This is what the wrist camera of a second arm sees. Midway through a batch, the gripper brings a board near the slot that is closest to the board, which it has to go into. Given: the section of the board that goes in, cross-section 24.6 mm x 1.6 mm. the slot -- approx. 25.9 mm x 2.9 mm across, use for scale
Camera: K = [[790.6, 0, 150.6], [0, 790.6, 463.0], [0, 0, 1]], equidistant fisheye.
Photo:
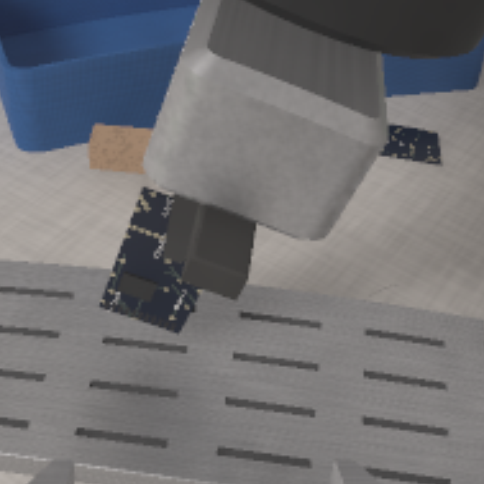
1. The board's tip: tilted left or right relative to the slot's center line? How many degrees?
Left, 18 degrees

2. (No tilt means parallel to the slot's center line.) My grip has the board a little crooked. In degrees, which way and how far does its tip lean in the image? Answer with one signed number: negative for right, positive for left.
18°

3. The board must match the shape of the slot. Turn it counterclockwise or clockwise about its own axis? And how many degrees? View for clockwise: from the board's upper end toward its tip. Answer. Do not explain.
0 degrees

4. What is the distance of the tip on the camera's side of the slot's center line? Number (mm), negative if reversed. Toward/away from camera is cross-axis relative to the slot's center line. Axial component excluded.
-0.2

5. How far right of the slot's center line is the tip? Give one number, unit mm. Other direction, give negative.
-1.1

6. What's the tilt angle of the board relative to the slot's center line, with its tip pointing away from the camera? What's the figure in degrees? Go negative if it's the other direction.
4

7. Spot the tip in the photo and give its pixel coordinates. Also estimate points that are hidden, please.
(139, 319)

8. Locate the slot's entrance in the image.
(144, 344)

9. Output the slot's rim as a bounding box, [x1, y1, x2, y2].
[101, 336, 188, 353]

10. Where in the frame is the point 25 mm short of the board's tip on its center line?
(164, 261)

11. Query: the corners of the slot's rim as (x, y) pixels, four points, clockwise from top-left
(103, 336), (188, 346), (186, 353), (101, 343)

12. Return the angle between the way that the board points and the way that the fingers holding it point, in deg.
0 degrees

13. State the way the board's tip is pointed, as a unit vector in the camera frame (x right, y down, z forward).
[-0.28, 0.48, 0.83]

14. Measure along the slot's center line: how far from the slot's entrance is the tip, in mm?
11.1 mm

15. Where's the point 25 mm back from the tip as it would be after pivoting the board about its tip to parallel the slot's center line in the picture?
(135, 255)

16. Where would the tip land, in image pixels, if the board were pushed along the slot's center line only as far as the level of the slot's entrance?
(141, 344)
